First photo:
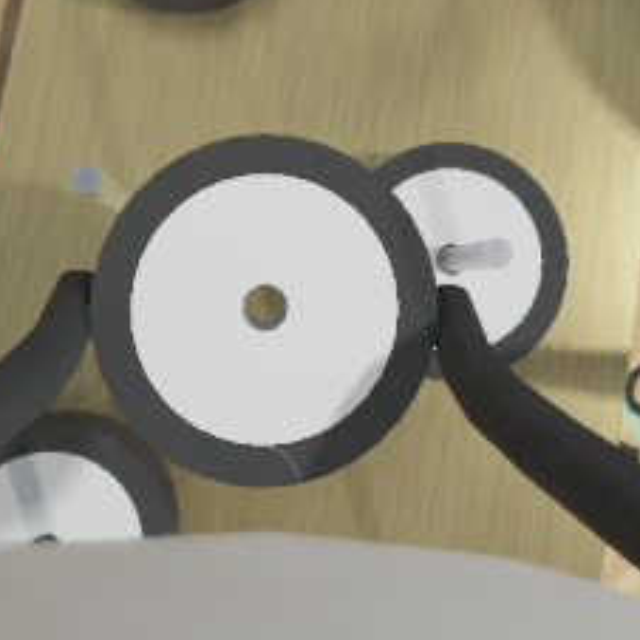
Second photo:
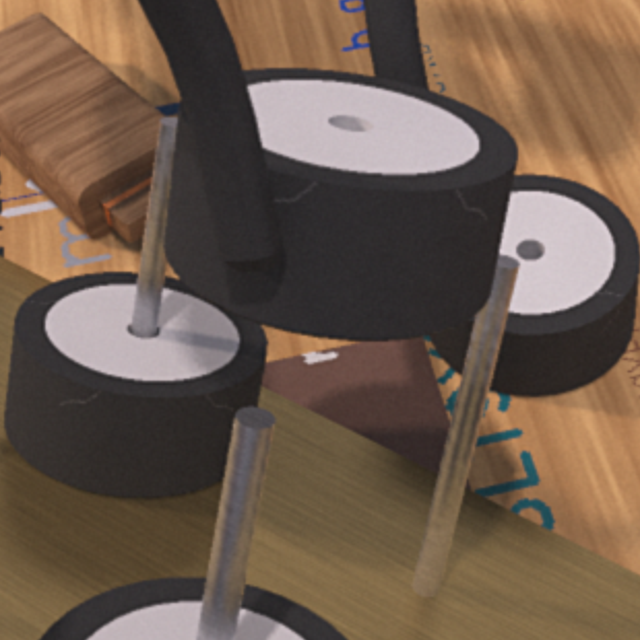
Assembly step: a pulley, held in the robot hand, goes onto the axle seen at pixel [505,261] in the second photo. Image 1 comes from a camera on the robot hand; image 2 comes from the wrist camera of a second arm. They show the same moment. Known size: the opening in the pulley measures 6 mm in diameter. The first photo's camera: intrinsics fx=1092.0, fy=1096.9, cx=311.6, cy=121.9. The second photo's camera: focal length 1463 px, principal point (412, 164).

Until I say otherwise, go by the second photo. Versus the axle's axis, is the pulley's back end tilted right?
no

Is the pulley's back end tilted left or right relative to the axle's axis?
left

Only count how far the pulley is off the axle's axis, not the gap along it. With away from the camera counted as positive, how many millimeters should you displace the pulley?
22 mm

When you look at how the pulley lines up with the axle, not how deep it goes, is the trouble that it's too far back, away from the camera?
No

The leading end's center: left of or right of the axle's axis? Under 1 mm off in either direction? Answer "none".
left

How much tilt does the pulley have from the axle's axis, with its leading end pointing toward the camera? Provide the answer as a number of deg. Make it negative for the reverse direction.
+1
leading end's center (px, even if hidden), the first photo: (264, 299)
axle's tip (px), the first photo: (84, 178)
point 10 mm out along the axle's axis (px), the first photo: (73, 171)
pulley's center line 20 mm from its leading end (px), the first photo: (265, 307)
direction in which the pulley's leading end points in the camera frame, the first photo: [-0.05, 0.11, 0.99]
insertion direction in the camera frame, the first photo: [-0.05, 0.15, 0.99]
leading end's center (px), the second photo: (328, 264)
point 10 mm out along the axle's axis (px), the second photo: (519, 201)
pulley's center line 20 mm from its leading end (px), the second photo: (349, 128)
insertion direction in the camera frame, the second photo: [-0.19, 0.91, 0.36]
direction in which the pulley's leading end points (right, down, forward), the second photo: [-0.16, 0.92, 0.35]
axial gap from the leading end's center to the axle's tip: 4 mm
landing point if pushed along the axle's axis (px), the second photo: (324, 288)
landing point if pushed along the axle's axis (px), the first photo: (264, 299)

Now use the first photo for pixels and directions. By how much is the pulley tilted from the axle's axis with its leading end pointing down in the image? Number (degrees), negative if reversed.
-2

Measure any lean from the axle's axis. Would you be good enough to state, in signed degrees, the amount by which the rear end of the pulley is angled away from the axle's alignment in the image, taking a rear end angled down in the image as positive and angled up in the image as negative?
+2°
